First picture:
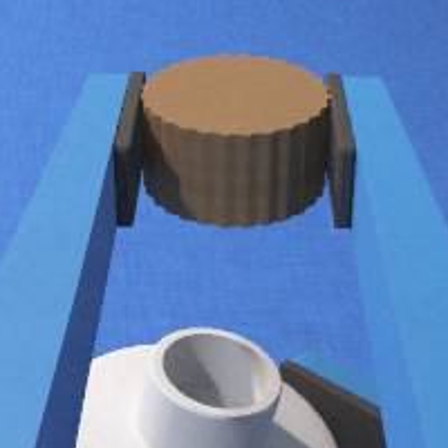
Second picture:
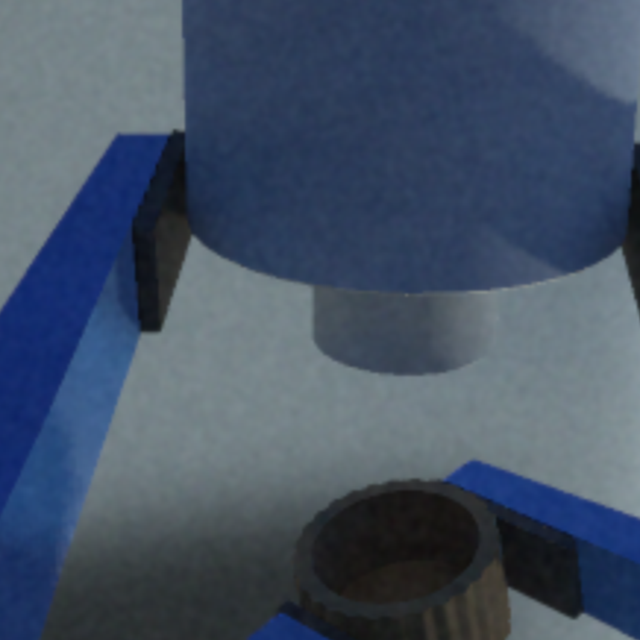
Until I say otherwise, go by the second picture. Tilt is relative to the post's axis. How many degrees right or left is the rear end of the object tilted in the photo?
9° right.

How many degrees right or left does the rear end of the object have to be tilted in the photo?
9° left.

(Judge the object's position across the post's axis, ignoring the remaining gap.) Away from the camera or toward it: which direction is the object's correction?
Toward the camera.

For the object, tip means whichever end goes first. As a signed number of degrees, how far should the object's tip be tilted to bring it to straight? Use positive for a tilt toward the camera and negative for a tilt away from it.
-8°
